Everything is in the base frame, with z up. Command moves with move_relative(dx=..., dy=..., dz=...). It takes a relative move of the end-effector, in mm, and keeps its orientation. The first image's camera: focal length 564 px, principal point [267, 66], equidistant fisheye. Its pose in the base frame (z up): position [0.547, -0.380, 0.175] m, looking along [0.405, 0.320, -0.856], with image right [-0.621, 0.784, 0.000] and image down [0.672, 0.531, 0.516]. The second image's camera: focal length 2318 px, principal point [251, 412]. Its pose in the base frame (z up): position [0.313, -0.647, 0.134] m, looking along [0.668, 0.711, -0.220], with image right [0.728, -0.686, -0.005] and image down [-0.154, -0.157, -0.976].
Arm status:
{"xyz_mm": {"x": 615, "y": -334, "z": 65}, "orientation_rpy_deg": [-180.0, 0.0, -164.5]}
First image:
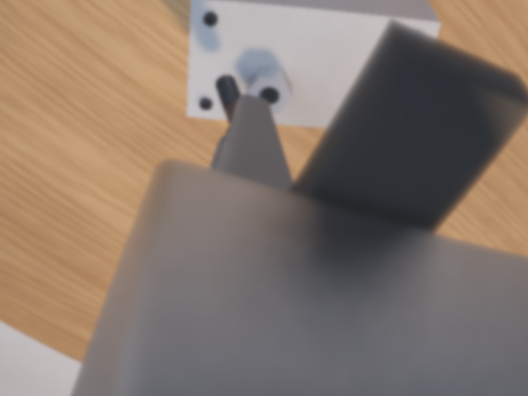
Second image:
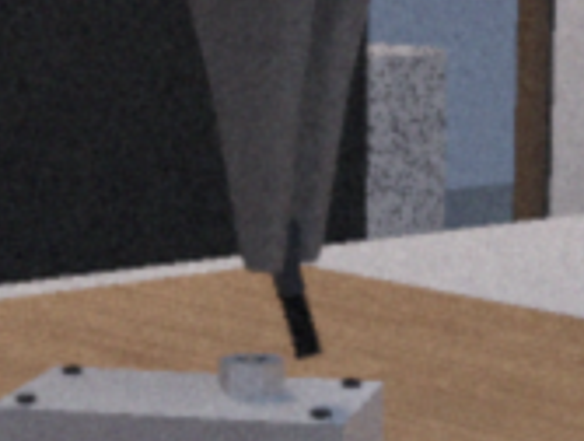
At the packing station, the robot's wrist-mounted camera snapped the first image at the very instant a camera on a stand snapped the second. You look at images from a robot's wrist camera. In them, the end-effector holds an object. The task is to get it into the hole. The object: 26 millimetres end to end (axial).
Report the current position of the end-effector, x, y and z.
{"x": 615, "y": -334, "z": 65}
